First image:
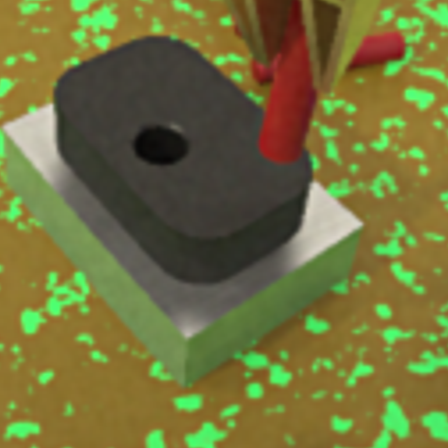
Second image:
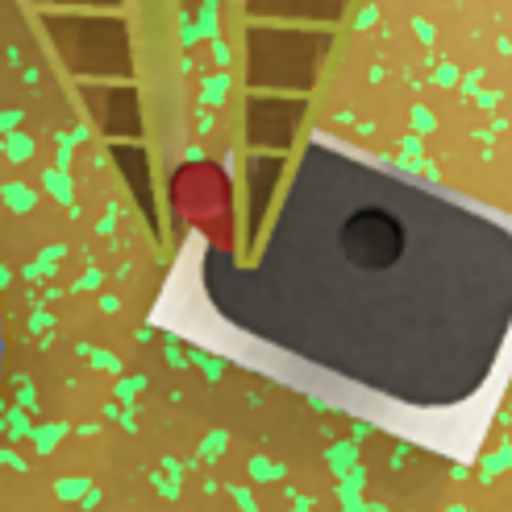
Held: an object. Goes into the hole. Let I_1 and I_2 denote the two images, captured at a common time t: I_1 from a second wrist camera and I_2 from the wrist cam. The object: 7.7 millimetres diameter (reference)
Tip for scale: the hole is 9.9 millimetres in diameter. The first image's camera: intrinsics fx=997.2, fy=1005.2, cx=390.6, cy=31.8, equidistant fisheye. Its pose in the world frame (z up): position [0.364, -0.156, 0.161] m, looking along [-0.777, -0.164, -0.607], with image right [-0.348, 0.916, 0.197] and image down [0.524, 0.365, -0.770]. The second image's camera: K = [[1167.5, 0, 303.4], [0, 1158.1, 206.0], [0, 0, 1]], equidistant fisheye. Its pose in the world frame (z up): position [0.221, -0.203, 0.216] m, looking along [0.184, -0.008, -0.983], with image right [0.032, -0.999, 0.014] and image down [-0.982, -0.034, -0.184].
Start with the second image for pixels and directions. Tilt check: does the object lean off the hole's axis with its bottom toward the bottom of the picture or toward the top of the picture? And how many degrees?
up, 3°
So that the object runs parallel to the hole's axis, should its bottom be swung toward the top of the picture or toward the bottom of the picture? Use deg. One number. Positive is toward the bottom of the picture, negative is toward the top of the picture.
3
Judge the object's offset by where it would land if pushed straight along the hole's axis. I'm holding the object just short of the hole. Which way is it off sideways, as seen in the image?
Left.
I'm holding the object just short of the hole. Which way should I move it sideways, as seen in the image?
Right.
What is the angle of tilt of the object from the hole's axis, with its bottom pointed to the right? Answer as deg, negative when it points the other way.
3
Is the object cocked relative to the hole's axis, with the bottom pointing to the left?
no
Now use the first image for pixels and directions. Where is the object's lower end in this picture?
(279, 150)
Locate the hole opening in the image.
(160, 143)
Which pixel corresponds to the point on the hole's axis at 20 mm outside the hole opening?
(165, 59)
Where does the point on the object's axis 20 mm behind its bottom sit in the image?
(303, 60)
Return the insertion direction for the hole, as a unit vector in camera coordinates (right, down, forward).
[-0.20, 0.77, 0.61]
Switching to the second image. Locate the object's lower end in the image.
(230, 227)
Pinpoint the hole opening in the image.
(372, 237)
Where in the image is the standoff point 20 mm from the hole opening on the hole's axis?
(382, 216)
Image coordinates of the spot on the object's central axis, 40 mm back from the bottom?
(199, 188)
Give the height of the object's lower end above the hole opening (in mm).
10.1 mm
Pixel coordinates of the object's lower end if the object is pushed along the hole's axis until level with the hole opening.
(233, 238)
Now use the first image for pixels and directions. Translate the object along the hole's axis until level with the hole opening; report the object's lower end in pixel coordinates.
(272, 190)
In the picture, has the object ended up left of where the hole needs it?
No
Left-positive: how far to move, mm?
21.0 mm
